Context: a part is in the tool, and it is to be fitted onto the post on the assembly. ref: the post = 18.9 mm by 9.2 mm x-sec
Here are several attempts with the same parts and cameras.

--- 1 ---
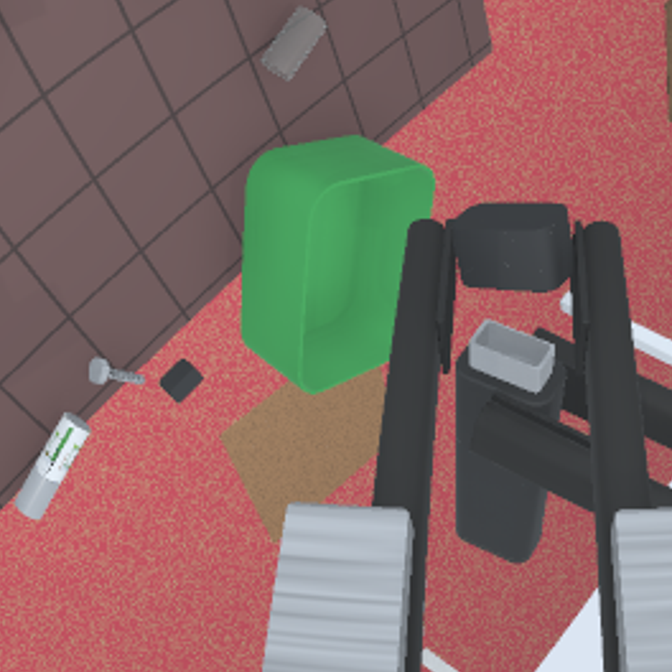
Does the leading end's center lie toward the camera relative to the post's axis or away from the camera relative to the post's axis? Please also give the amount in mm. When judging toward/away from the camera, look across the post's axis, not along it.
2 mm toward
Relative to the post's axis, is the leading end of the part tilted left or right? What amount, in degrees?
15° right
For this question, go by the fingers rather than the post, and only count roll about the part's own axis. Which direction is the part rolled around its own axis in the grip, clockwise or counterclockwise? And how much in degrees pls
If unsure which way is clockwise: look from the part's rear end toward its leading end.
27° clockwise
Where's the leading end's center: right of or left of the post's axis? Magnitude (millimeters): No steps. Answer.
0 mm
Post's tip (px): (512, 344)

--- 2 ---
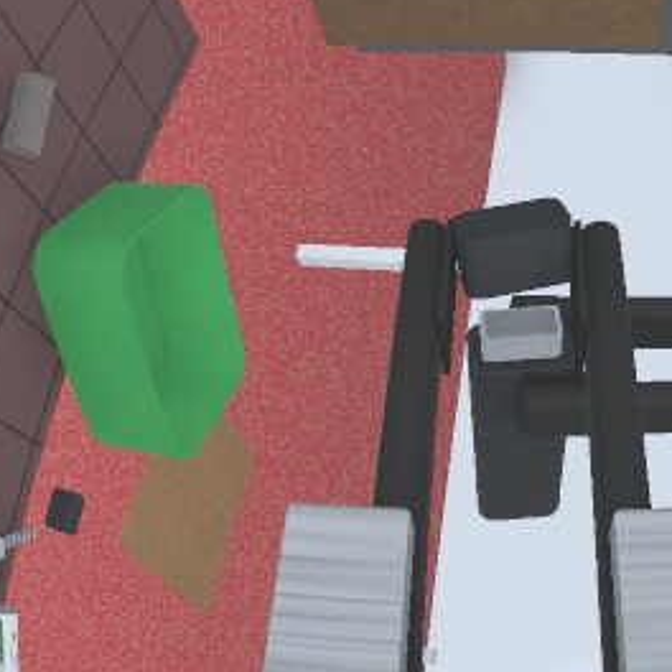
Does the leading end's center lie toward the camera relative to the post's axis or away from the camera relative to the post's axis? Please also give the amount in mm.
3 mm toward
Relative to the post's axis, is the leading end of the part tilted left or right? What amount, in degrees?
6° right
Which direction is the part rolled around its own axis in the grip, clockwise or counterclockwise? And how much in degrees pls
13° counterclockwise
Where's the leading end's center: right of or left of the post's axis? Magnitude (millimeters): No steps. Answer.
1 mm left
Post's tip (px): (520, 322)

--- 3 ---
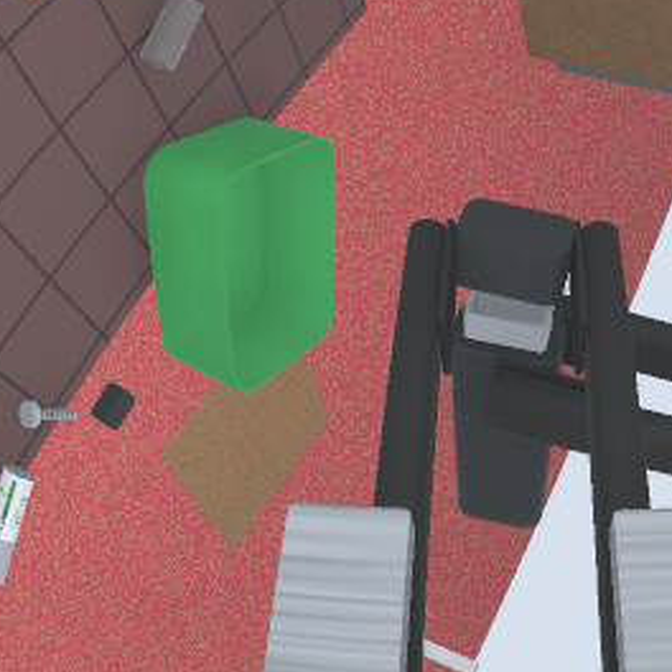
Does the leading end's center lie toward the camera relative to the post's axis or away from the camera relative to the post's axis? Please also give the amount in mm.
0 mm
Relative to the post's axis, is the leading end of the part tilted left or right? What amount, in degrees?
3° left
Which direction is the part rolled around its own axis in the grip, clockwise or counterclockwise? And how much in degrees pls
13° clockwise
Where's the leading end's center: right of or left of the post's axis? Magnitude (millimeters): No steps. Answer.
0 mm
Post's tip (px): (509, 305)

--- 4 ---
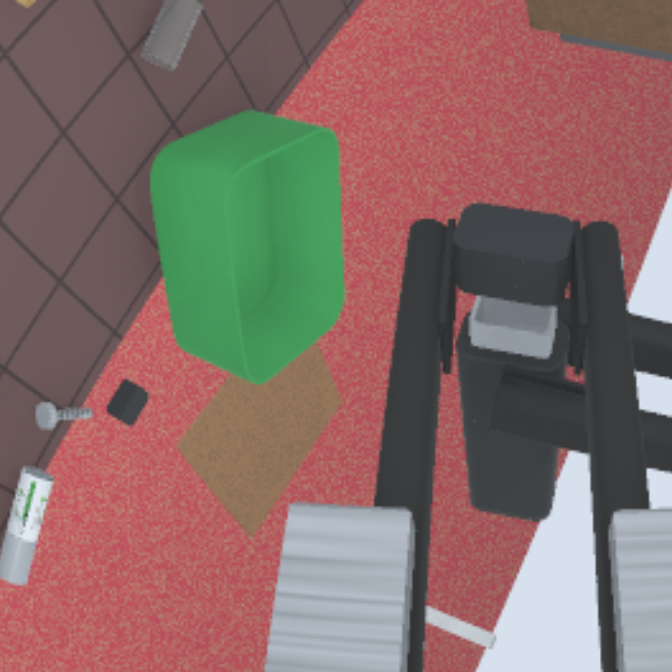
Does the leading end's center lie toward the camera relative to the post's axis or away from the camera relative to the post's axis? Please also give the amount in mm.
0 mm
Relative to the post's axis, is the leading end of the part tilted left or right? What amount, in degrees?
0°
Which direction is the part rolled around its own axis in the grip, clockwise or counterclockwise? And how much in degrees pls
12° clockwise
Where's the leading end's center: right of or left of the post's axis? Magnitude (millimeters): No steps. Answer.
0 mm
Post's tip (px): (513, 314)

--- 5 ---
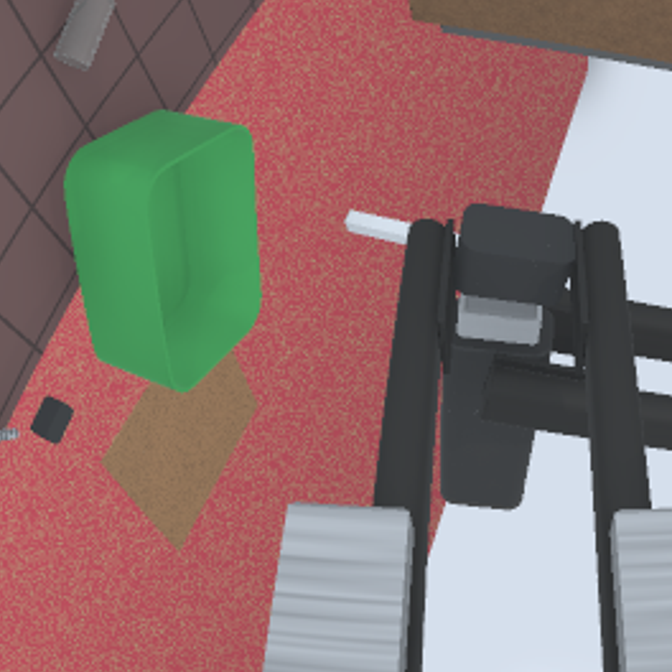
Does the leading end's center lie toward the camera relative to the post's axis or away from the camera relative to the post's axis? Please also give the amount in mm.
2 mm toward
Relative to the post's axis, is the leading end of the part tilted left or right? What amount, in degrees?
6° left
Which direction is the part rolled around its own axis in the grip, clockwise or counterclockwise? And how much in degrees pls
0°
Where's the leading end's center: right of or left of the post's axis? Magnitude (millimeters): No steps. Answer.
1 mm right
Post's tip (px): (501, 302)

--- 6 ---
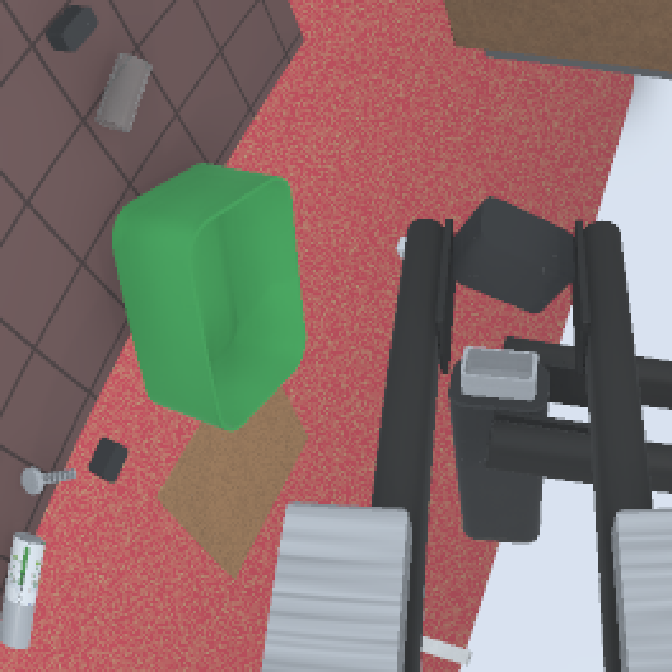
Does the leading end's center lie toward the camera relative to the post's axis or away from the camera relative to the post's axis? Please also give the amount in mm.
3 mm toward
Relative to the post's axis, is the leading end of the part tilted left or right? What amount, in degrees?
31° left
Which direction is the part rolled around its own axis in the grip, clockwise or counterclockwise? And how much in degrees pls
1° clockwise
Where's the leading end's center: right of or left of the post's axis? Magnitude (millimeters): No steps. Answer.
0 mm
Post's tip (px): (499, 363)

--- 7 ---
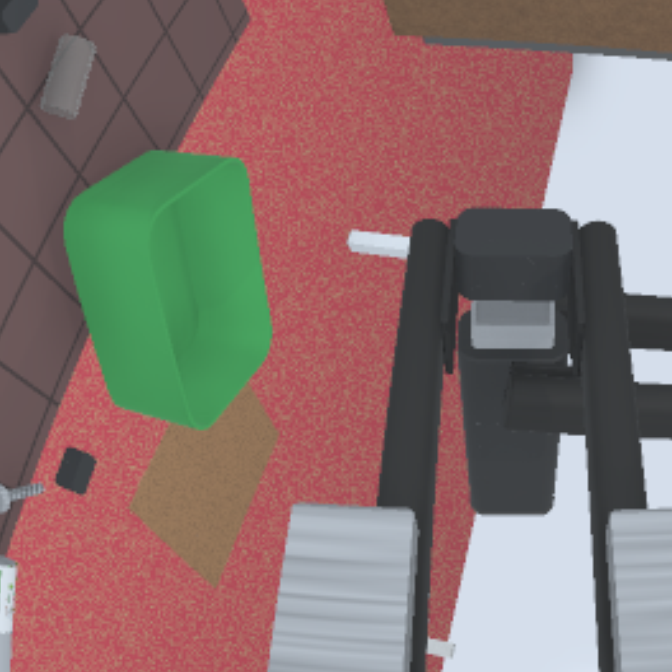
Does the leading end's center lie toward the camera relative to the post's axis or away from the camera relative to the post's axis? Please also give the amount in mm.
0 mm
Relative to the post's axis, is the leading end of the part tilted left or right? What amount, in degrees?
0°
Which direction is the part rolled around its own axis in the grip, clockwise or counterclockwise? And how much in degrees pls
0°
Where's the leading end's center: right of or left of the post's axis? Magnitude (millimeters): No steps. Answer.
0 mm
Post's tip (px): (513, 310)

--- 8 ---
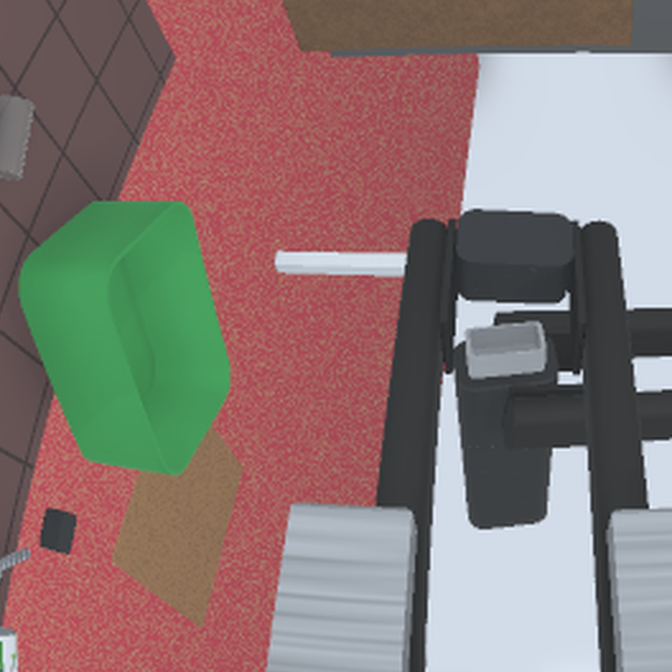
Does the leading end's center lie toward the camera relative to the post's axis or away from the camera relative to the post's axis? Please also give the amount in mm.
2 mm toward
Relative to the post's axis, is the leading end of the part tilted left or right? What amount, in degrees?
3° left
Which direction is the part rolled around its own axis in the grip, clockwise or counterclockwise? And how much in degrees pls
0°
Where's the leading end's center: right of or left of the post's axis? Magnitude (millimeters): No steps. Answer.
1 mm right
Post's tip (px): (505, 339)
